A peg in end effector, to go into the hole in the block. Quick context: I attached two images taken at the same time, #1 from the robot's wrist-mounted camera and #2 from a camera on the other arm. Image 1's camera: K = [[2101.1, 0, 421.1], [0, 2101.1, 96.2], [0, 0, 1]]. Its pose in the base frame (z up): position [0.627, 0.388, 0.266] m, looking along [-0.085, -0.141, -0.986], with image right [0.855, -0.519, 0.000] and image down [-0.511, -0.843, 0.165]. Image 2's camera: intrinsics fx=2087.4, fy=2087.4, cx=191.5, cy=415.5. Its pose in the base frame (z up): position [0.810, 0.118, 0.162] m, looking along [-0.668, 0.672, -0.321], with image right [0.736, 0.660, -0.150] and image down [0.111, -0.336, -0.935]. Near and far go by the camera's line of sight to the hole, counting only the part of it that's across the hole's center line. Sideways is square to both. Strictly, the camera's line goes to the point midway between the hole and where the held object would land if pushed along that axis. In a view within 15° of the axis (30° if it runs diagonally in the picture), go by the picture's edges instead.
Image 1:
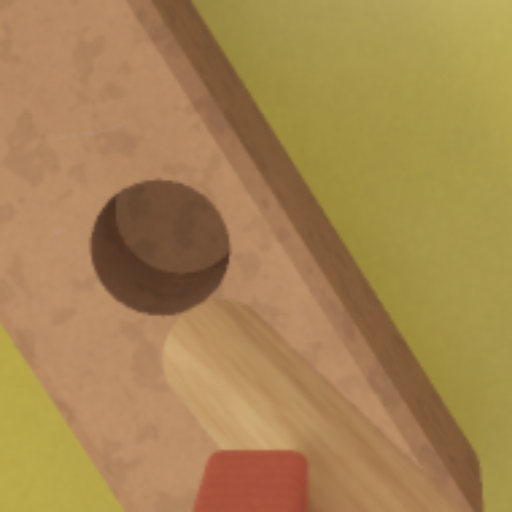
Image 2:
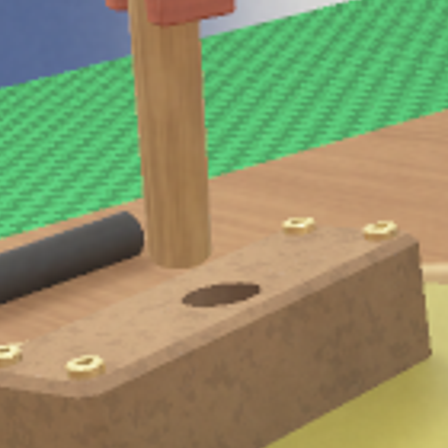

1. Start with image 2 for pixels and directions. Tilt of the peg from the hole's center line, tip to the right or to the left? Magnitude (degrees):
Left, 4.4 degrees

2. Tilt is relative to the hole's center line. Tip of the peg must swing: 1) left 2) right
2

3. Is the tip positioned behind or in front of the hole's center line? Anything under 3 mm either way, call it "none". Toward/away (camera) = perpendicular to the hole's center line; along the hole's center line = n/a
In front

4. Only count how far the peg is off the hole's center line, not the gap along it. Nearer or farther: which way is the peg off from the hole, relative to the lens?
Nearer

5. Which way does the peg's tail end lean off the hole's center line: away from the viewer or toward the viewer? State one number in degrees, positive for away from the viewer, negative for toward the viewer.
-19.8

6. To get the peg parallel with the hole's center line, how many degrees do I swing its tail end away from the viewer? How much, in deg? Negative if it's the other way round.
19.8

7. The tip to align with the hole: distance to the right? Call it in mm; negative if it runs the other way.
5.6

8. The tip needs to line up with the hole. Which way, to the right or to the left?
Right

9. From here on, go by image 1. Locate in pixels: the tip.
(218, 354)

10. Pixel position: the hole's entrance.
(160, 248)

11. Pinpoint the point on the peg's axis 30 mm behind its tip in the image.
(316, 460)

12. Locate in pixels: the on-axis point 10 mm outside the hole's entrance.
(146, 273)

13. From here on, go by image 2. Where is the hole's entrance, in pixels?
(221, 294)

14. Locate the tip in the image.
(179, 251)

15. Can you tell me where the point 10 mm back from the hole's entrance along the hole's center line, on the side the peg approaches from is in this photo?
(212, 236)

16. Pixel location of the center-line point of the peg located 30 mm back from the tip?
(168, 86)

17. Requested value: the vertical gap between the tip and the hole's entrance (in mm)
10.4 mm

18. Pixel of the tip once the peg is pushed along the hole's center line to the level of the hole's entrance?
(189, 313)

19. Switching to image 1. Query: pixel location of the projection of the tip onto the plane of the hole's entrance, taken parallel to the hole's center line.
(228, 323)

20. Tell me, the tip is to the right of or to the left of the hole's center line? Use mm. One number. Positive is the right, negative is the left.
8.8

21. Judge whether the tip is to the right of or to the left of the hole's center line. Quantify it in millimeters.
Right, 8.8 mm
